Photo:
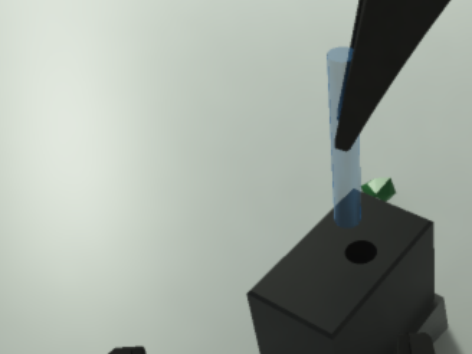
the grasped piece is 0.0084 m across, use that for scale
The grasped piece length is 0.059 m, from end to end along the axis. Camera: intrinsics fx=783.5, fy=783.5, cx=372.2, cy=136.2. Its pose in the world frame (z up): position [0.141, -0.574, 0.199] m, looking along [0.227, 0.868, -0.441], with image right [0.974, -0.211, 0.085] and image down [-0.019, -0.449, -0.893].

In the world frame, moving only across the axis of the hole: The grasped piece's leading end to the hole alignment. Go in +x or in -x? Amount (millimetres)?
3.3 mm +x

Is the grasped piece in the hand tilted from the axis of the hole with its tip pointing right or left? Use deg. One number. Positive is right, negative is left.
-3

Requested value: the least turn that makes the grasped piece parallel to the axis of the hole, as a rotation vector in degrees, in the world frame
[1, -3, 0]

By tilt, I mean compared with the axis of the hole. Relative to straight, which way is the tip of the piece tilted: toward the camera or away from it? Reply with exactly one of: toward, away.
toward

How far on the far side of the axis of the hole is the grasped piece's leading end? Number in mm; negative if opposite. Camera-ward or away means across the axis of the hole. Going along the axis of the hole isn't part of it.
-0.9

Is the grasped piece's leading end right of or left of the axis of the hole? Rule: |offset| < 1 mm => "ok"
left

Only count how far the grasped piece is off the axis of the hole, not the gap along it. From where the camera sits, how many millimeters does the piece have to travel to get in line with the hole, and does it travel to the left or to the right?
3.3 mm, to the right

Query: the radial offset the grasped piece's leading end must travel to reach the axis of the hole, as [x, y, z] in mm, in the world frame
[3.3, 0.4, 0.7]
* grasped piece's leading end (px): [347, 220]
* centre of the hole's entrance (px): [360, 251]
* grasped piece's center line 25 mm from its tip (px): [345, 156]
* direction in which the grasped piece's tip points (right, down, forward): [0.00, 0.81, 0.59]
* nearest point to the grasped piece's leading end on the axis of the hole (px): [357, 217]
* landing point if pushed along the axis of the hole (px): [351, 254]
